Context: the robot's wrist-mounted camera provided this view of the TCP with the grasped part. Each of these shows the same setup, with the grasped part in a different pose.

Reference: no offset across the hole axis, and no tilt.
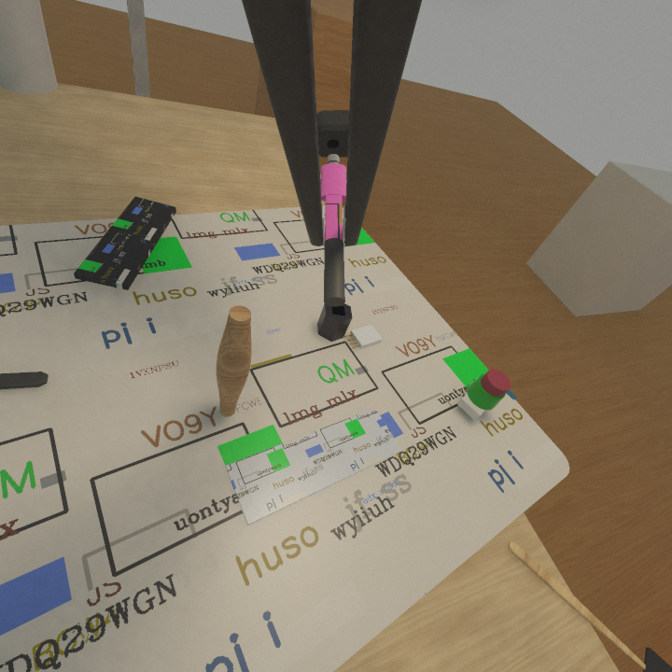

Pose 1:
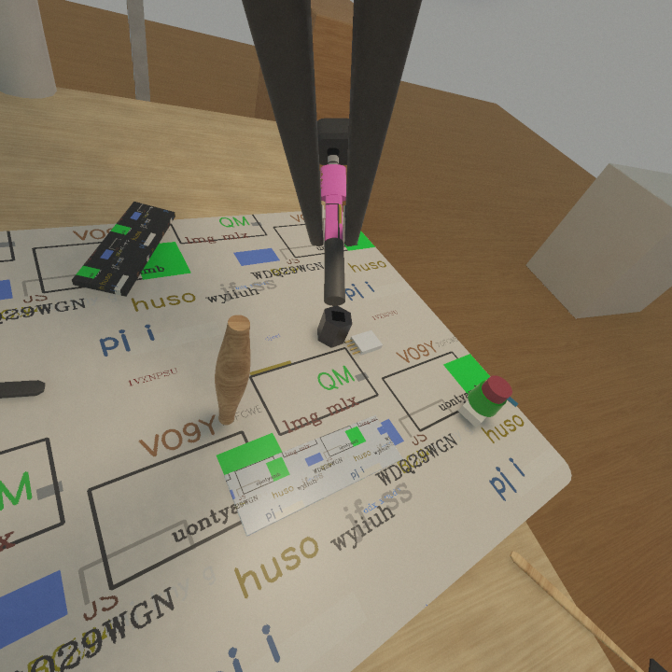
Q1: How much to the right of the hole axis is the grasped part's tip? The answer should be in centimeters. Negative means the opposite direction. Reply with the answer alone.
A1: 0.0
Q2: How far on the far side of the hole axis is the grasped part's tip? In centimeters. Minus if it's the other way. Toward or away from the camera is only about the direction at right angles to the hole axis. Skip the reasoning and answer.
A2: 0.0
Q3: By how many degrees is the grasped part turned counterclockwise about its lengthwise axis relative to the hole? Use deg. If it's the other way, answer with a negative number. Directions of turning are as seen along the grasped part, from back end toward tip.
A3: 0
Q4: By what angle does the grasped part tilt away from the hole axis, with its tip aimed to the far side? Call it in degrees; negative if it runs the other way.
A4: 0
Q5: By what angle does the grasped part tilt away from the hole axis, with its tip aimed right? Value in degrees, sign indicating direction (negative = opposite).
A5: 0
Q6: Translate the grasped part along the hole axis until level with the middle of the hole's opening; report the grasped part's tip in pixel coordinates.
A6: (333, 151)
